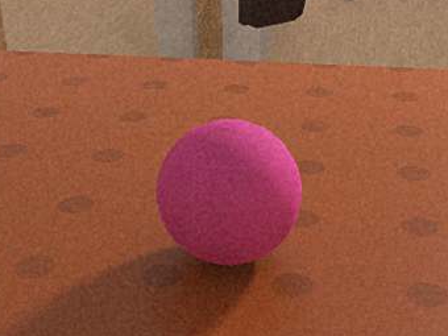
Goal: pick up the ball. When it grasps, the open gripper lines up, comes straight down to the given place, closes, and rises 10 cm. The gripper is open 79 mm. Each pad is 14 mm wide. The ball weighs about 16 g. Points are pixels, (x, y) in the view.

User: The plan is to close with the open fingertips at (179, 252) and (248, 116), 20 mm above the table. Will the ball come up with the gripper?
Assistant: Yes
